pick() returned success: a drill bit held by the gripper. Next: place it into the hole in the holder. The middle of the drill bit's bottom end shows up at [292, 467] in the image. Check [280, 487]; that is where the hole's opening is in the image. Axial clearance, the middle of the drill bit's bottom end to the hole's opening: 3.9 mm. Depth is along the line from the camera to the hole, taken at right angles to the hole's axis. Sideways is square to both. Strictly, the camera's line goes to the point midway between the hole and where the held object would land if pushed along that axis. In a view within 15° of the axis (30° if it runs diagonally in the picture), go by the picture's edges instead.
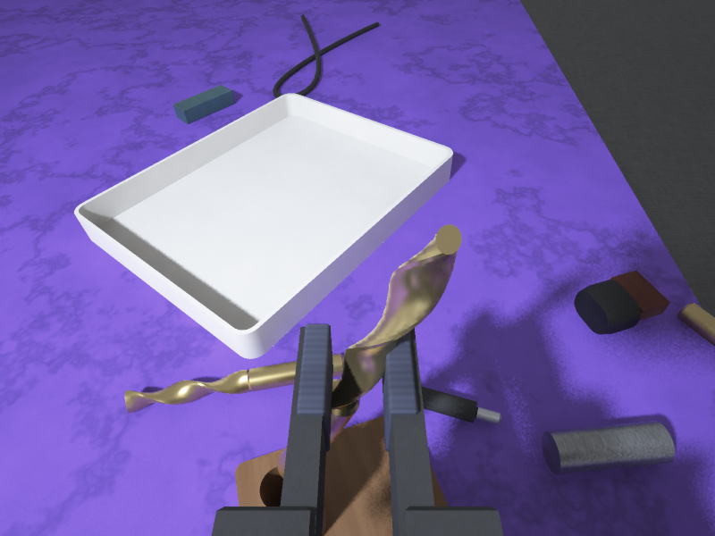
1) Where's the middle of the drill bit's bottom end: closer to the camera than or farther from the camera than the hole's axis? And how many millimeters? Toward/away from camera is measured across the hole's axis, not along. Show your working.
Leading end at [292, 467], hole at [280, 487]
Gap along the axis ≈ 3.9 mm
Pushed straight in, it lands at [294, 471]
Its miss has a component of 7.2 px farther from the camera
Scale that way ≈ 3.04 px/mm
Offset = 7.2 / 3.04 = 2.4 mm
So: 2.4 mm farther
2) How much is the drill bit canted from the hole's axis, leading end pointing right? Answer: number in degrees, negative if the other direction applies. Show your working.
Leading end at [292, 467]
50 mm back along its center line: [348, 386]
If it were straight, that would be at [263, 390]
The difference has a component of 78.7 px right
At about 4.11 px/mm, that's 78.7 / 4.11 = 19.1 mm
Its back end leans asin(19.1 / 50) = 22° that way, so its leading end points left
So: -22
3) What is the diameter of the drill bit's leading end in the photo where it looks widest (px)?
27
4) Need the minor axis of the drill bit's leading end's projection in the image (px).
25
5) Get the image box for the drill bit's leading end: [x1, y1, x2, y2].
[279, 453, 305, 480]
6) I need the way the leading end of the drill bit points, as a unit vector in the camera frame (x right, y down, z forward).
[-0.37, 0.69, 0.63]
